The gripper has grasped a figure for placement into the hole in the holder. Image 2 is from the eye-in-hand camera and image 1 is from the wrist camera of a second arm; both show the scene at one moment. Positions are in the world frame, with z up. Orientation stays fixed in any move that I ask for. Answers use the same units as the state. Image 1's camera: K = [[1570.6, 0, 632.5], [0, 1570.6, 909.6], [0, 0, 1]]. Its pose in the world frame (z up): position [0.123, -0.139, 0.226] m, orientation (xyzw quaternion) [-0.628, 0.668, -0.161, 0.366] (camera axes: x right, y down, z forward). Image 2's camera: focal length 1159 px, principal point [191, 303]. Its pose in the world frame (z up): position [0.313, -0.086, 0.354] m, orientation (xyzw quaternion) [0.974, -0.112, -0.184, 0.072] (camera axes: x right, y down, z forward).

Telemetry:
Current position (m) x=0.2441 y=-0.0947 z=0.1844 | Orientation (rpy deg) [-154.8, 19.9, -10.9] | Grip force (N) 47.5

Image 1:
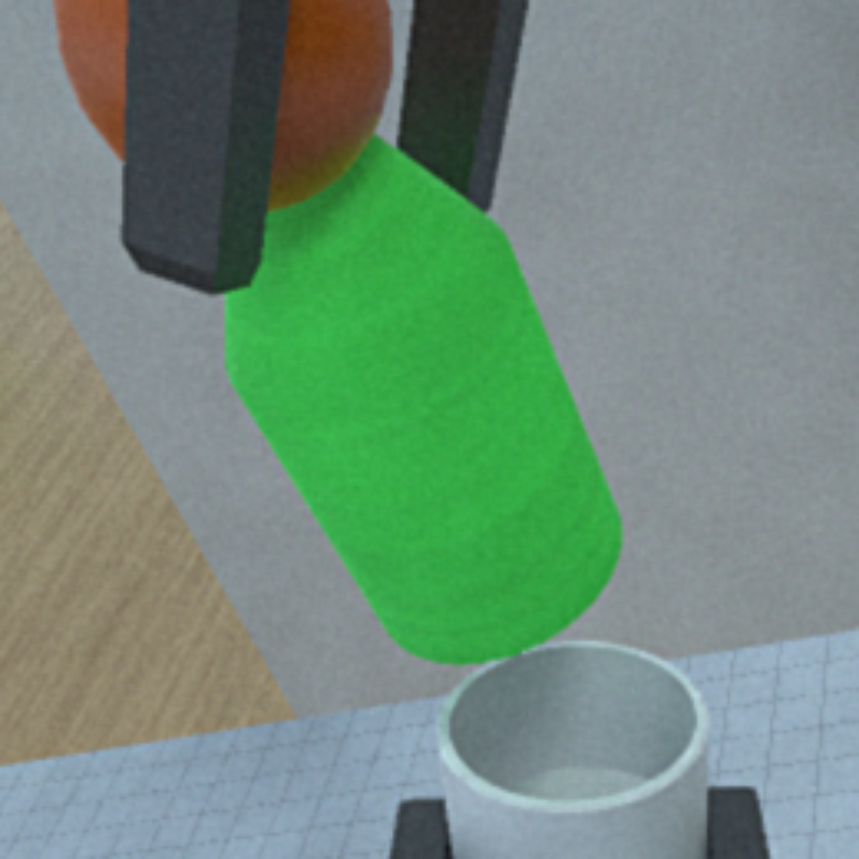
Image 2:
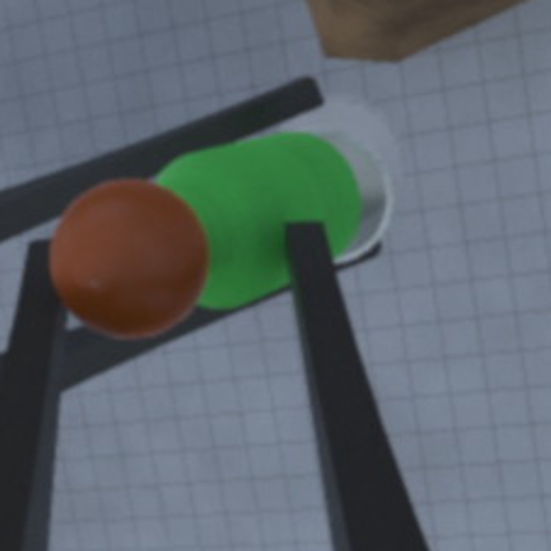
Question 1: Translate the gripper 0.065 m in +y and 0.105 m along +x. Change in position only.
x=0.1050 y=0.0650 z=0.0000
